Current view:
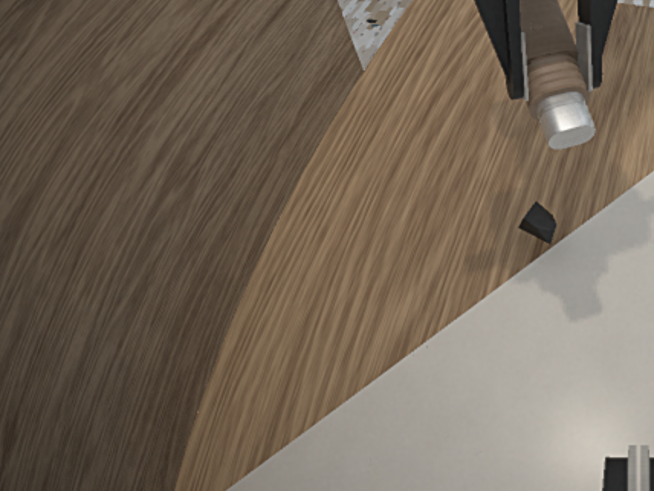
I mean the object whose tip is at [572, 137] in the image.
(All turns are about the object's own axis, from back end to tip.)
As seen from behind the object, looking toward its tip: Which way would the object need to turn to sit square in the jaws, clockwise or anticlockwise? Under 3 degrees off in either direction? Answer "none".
Anticlockwise
